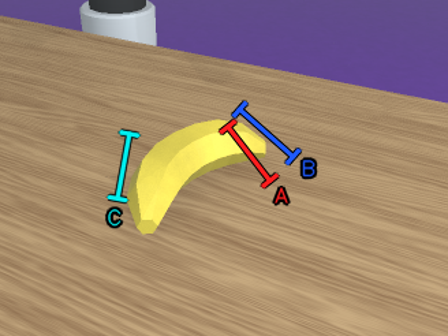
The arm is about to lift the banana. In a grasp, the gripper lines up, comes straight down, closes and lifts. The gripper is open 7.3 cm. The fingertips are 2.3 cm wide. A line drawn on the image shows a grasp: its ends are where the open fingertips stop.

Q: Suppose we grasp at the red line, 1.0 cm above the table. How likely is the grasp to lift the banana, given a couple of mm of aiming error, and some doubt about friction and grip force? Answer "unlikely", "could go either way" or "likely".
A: likely
